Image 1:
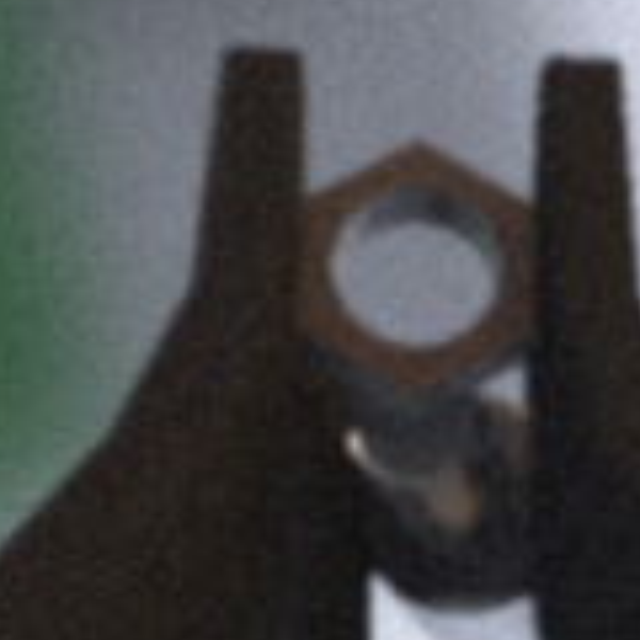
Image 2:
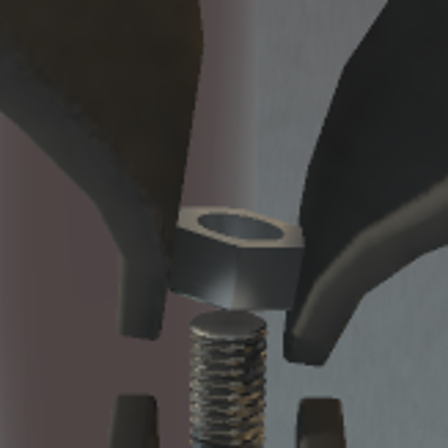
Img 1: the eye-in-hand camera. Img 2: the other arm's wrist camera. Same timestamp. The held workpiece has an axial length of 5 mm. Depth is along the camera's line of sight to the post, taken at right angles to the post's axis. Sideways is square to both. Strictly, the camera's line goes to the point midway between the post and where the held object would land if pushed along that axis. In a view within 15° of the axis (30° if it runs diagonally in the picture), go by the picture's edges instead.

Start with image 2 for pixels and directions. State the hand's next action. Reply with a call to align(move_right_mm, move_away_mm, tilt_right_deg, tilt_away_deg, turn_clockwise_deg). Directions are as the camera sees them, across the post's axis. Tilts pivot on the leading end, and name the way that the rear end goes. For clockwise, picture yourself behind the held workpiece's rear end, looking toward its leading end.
align(-0.1, -5.0, -9, 0, 0)
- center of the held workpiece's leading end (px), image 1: (416, 299)
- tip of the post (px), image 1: (414, 417)
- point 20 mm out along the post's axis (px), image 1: (334, 282)
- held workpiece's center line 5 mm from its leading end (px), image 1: (416, 265)
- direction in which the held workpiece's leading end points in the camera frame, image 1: [-0.03, 0.25, 0.97]
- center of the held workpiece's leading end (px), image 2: (230, 290)
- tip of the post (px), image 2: (228, 321)
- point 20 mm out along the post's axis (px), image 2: (232, 41)
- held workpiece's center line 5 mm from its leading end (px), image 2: (240, 228)
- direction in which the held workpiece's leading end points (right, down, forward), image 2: [-0.17, 0.88, 0.44]
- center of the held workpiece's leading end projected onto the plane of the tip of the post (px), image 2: (229, 301)
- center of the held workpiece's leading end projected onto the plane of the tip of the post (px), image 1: (418, 305)

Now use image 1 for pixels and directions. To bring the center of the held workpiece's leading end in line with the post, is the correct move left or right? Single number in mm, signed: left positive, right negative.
2
